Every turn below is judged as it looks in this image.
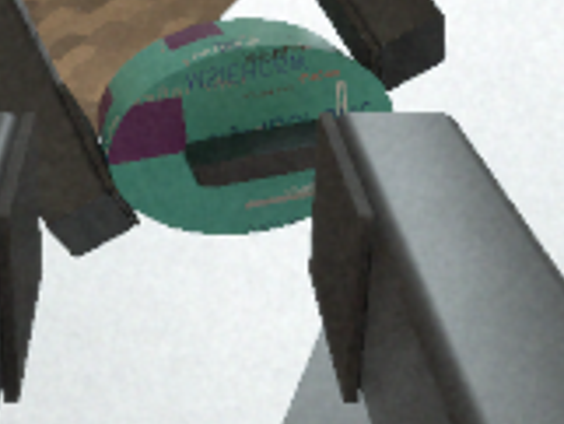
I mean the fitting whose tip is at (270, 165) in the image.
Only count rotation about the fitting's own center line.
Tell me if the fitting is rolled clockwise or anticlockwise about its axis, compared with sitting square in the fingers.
Clockwise
